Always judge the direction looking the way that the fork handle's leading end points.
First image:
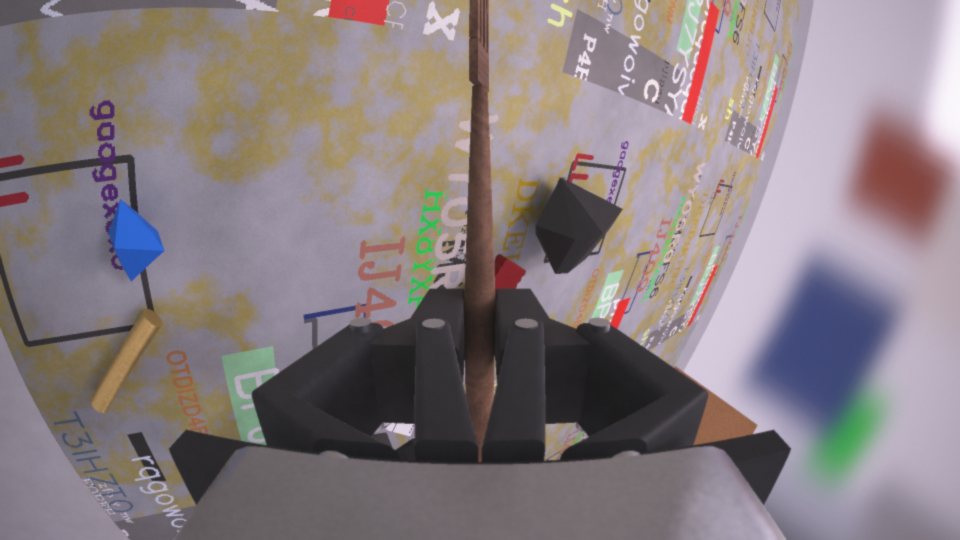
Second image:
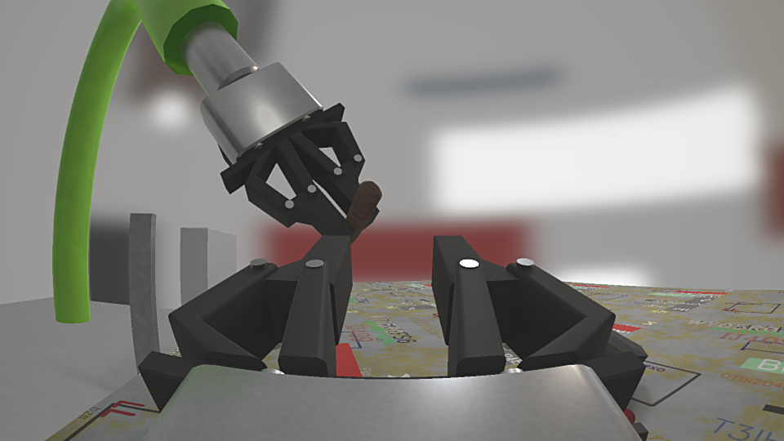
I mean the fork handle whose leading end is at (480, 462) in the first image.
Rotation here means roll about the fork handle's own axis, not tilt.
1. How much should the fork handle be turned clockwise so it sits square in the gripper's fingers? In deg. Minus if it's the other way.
-9
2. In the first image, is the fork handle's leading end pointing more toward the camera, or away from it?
away
